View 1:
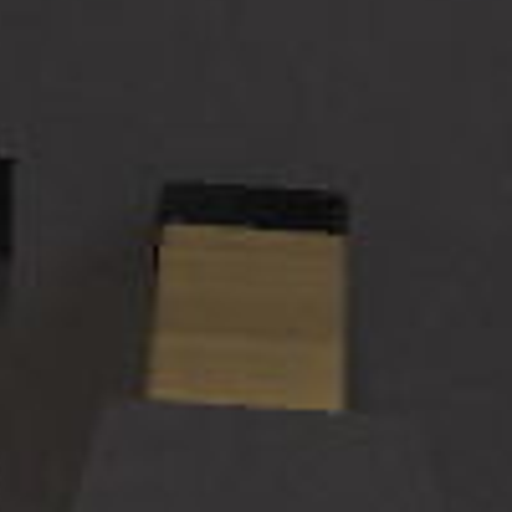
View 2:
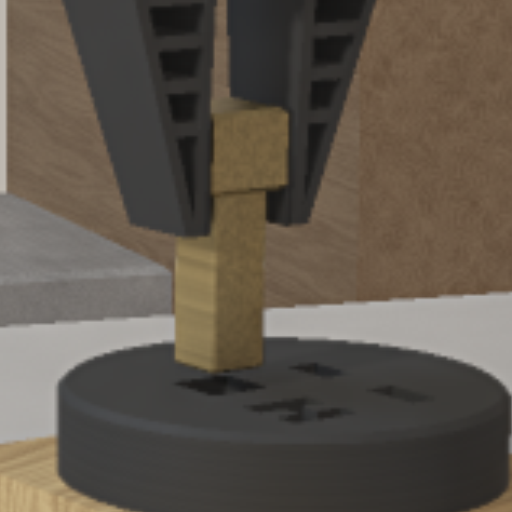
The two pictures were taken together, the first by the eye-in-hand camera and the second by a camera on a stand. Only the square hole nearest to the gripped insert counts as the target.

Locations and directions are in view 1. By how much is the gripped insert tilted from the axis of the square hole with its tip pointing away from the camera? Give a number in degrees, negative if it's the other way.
0
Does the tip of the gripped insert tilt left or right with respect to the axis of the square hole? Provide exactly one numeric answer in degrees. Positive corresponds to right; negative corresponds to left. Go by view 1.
0
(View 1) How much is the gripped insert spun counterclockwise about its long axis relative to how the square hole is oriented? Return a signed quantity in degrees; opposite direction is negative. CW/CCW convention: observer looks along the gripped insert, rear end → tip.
0
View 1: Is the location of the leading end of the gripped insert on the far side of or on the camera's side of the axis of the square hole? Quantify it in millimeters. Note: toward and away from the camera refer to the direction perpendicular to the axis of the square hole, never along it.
0.3 mm to the camera's side
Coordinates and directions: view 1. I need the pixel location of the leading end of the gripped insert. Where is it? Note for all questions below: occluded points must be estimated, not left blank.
(247, 293)
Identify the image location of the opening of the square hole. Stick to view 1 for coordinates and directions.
(248, 261)
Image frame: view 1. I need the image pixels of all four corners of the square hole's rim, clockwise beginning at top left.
(159, 179), (351, 193), (334, 339), (149, 327)
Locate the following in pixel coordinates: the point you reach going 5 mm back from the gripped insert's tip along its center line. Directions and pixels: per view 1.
(245, 348)
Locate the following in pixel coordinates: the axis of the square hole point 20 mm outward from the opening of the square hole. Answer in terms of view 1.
(239, 491)
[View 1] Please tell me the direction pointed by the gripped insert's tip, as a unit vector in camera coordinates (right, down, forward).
[0.00, -0.55, 0.84]
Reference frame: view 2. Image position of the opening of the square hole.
(220, 385)
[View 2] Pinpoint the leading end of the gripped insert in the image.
(218, 365)
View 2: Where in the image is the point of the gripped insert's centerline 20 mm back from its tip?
(220, 246)
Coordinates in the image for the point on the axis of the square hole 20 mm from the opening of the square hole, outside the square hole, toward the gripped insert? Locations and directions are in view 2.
(221, 267)
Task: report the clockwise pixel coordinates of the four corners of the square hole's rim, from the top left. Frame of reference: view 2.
(170, 382), (226, 374), (269, 387), (213, 396)
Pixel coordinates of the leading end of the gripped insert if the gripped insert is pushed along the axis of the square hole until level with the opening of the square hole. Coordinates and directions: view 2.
(218, 385)
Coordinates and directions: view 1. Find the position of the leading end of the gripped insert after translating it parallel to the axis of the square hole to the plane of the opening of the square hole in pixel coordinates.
(249, 257)
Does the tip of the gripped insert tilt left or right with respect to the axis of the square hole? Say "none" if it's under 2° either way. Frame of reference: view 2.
none
